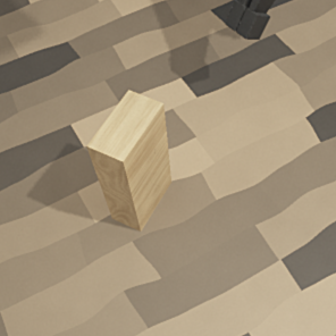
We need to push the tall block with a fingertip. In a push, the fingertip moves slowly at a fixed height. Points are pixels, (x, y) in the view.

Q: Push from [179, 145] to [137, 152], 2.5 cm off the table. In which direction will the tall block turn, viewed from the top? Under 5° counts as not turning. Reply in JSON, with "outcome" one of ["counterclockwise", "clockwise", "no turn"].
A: {"outcome": "counterclockwise"}
